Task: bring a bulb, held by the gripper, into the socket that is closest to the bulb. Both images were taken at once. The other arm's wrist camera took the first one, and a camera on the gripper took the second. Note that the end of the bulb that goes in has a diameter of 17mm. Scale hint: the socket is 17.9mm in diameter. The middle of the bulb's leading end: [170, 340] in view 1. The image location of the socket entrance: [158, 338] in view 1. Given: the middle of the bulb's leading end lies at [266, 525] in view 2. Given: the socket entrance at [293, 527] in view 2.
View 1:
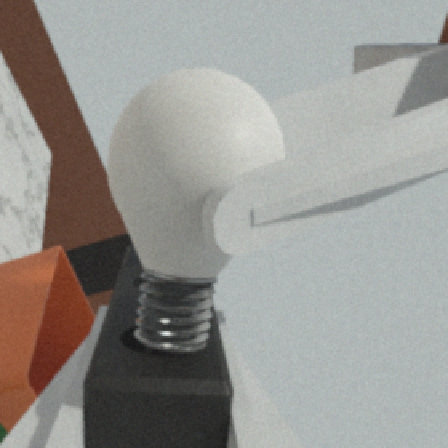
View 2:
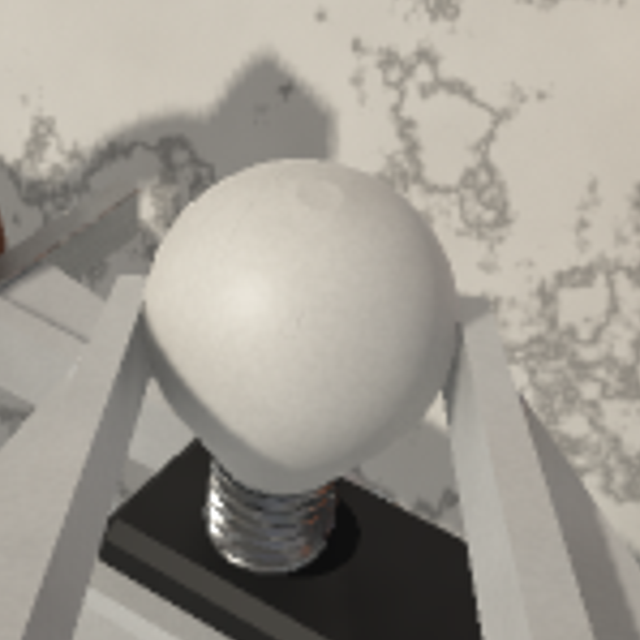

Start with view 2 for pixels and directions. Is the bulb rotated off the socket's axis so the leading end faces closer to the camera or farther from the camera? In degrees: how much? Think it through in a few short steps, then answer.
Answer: If it were straight, the bulb would be seen about 44° from end-on
It's seen about 39° from end-on
Its rear end leans 44 - 39 = 5° closer to the camera, so its leading end points farther from the camera
Answer: Farther, 5 degrees
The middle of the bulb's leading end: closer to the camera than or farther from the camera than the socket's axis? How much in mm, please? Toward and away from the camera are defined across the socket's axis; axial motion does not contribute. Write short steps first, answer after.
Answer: View 2: leading end at [266, 525], socket at [293, 527]
View 1: leading end at [170, 340], socket at [158, 338]
Let g be the gap along the axis, d the offset away from view 2's camera, and s the offset to the right in view 2
s ≈ -3.6 mm
In view 2 it looks -0.5 mm out along the axis: 0.7 g + 0.72 d + 0.01 s = -0.5
In view 1 it looks -0.2 mm out along the axis: 0.92 g - 0.18 d + 0.36 s = -0.2
Solving: g = 0.9 mm, d = -1.5 mm
Answer: Closer, 1.5 mm
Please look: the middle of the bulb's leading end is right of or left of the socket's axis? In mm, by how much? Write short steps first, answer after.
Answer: Leading end at [266, 525], socket at [293, 527]
Gap along the axis ≈ 0.9 mm
Pushed straight in, it lands at [266, 530]
Its miss has a component of 26.8 px left
Scale that way ≈ 7.49 px/mm
Offset = 26.8 / 7.49 = 3.6 mm
Answer: Left, 3.6 mm
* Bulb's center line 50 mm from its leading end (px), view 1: [203, 103]
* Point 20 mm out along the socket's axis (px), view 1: [161, 255]
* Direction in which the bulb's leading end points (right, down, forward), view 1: [-0.12, 0.93, 0.34]
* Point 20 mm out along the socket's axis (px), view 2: [311, 416]
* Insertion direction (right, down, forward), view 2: [-0.08, 0.77, 0.64]
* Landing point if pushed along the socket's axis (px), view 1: [170, 343]
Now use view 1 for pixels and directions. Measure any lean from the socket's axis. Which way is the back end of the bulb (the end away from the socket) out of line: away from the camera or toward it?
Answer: Away from the camera
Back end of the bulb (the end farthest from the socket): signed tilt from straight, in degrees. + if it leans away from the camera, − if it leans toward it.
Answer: 3°
